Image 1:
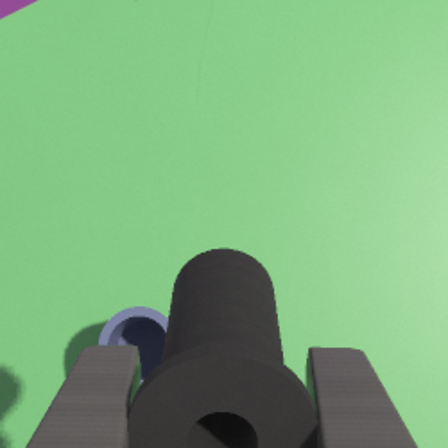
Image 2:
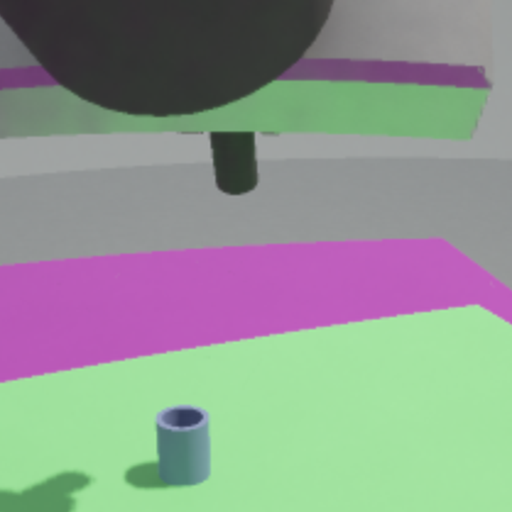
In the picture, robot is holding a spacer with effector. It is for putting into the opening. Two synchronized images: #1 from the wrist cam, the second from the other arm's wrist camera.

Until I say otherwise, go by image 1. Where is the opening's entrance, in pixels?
[138, 347]
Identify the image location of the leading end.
[223, 295]
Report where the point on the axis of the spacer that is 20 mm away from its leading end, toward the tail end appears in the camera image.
[222, 381]
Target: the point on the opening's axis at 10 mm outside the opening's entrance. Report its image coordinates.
[134, 347]
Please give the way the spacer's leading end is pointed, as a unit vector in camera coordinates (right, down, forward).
[0.01, -0.25, 0.97]
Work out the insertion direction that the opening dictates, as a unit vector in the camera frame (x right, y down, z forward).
[0.00, 0.26, 0.96]
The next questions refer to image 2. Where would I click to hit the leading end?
[237, 180]
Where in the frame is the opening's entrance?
[182, 417]
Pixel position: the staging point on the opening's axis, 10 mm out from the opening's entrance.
[181, 391]
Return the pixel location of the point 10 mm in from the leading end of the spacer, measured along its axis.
[234, 156]
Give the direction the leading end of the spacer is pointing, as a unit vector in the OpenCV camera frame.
[0.10, 0.48, 0.87]
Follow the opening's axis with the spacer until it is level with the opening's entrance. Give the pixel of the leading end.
[237, 412]
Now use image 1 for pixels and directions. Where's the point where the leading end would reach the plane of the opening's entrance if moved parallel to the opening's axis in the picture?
[218, 321]
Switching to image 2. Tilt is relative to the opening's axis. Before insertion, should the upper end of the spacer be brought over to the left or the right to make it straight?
right
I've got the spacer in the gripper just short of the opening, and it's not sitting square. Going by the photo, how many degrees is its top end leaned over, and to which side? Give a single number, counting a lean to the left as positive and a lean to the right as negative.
5.4°
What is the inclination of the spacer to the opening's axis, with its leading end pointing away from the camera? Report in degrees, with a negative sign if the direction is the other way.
29.3
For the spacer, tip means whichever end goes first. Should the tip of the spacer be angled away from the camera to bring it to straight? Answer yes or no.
no
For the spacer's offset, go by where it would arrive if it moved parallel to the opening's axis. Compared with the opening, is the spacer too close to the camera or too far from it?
Too far
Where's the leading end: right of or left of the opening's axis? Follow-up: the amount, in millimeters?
19.0 mm right
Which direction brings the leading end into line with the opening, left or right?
left
